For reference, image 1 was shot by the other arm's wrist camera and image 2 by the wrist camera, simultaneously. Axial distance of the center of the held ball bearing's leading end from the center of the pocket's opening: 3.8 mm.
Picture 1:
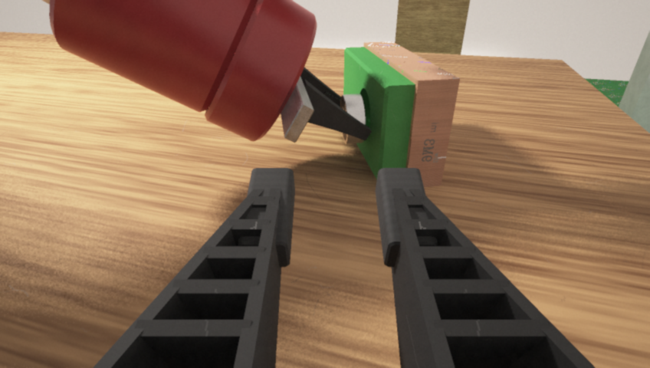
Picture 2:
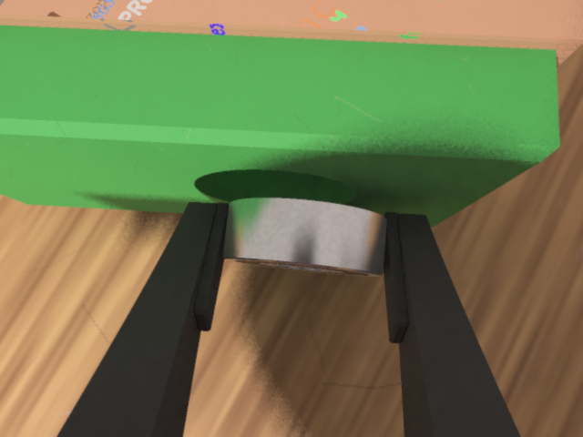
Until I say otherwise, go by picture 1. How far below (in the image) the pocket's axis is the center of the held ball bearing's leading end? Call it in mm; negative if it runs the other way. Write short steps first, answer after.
Leading end at [360, 118], pocket at [363, 113]
Gap along the axis ≈ 3.8 mm
Pushed straight in, it lands at [366, 118]
Its miss has a component of 4.9 px toward the bottom of the picture
Scale that way ≈ 1.59 px/mm
Offset = 4.9 / 1.59 = 3.1 mm
Final answer: 3.1
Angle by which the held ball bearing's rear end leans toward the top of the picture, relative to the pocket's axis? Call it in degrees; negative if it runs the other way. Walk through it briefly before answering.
Leading end at [360, 118]
10 mm back along its center line: [344, 119]
If it were straight, that would be at [344, 119]
The difference has a component of 0.4 px toward the bottom of the picture
At about 1.62 px/mm, that's 0.4 / 1.62 = 0.2 mm
Its rear end leans asin(0.2 / 10) = 1° that way, so its leading end points toward the top of the picture
Final answer: -1
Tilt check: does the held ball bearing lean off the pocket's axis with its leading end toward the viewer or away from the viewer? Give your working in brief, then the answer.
If it were straight, the held ball bearing would be seen about 76° from end-on
It's seen about 80° from end-on
Its rear end leans 80 - 76 = 4° away from the viewer, so its leading end points toward the viewer
Final answer: Toward
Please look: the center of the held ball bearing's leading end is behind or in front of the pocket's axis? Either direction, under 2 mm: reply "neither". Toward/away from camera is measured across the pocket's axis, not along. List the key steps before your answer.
Picture 1: leading end at [360, 118], pocket at [363, 113]
Picture 2: leading end at [307, 214], pocket at [275, 192]
Let g be the gap along the axis, d the offset away from picture 1's camera, and s the offset downward in picture 1
s ≈ 3.1 mm
In picture 1 it looks 2.3 mm out along the axis: 0.97 g + 0.25 d = 2.3
In picture 2 it looks 6.6 mm across the axis (right is positive): -0.91 d + 0.41 s = 6.6
Solving: g = 3.9 mm, d = -5.9 mm
Final answer: In front
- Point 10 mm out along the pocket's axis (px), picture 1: [348, 114]
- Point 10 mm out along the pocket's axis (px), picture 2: [271, 242]
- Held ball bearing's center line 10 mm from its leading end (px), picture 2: [302, 264]
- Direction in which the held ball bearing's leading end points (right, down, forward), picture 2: [0.11, -0.98, 0.14]
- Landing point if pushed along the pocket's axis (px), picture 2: [308, 195]
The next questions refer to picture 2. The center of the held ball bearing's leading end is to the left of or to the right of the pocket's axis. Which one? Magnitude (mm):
Right, 6.6 mm
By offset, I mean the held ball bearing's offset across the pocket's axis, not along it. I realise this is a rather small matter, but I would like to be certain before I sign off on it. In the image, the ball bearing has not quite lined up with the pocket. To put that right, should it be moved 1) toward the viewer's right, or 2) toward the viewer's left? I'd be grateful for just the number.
2
